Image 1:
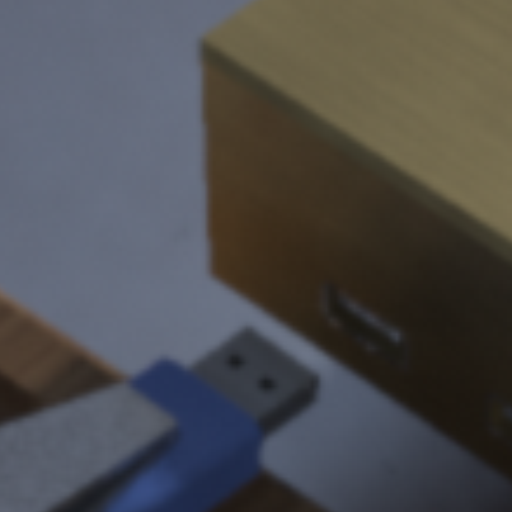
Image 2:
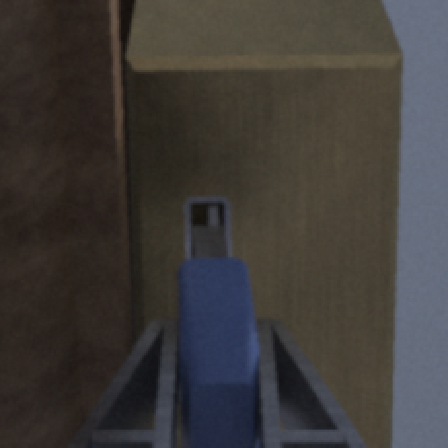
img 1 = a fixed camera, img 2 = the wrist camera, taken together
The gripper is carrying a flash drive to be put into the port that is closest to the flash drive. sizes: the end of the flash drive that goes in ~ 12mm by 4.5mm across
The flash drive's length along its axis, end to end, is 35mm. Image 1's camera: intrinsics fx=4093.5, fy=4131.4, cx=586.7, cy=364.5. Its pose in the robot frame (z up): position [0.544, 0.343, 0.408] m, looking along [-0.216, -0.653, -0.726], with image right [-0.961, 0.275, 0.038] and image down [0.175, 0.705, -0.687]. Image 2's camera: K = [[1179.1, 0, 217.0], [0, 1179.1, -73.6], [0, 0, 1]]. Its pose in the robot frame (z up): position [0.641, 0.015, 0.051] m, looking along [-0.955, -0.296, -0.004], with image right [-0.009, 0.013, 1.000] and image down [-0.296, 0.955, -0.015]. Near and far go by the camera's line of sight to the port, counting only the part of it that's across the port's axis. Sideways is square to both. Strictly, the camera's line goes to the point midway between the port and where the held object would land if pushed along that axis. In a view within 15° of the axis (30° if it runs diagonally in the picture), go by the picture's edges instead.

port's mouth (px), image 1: (365, 326)
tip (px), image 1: (283, 362)
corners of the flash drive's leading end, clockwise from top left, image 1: (248, 323), (320, 374), (319, 401), (247, 350)
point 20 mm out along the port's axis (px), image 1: (250, 415)
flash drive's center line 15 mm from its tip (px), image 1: (195, 425)
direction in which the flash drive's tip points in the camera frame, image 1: [0.66, -0.49, 0.57]
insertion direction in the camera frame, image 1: [0.66, -0.53, 0.54]
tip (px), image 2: (208, 264)
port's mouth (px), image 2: (208, 239)
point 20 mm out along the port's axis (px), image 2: (207, 320)
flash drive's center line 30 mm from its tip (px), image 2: (219, 408)
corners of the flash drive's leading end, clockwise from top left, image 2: (192, 225), (225, 224), (225, 301), (192, 302)
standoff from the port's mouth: 11.2 mm
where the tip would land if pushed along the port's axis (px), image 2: (209, 221)
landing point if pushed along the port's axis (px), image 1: (347, 313)
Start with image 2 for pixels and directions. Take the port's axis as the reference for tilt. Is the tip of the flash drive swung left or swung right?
It's swung left.
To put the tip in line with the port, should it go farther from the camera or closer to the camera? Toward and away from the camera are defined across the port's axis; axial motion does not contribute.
farther
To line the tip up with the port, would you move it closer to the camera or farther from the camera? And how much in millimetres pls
farther, 2.9 mm
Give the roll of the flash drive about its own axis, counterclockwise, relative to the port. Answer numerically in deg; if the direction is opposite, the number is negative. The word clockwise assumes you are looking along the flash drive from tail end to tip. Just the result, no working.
-1
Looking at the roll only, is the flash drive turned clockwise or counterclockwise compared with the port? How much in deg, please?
clockwise, 1°
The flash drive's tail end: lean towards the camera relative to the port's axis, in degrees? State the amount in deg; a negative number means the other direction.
0
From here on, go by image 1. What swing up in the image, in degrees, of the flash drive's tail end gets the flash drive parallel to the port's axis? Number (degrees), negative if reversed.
-2
